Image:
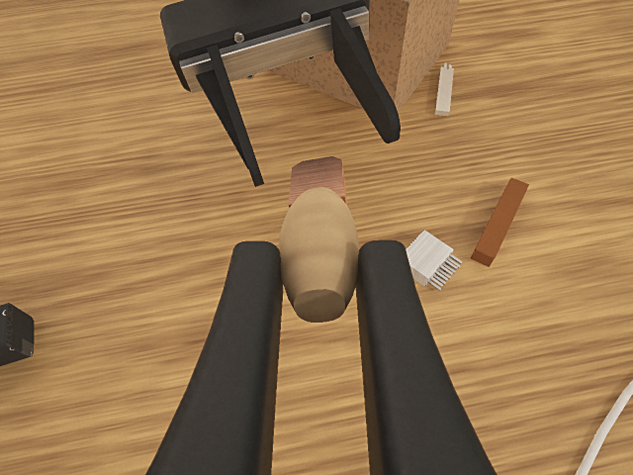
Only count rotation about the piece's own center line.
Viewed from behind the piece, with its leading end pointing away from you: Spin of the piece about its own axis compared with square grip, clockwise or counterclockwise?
Counterclockwise
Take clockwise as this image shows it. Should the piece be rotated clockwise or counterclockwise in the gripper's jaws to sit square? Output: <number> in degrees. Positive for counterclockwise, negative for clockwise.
-10
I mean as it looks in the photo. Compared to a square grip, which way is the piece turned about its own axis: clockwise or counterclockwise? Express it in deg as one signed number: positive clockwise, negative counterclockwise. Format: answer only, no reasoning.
-10
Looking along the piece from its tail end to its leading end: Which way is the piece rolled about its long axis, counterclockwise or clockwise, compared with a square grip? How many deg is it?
Counterclockwise, 10 degrees
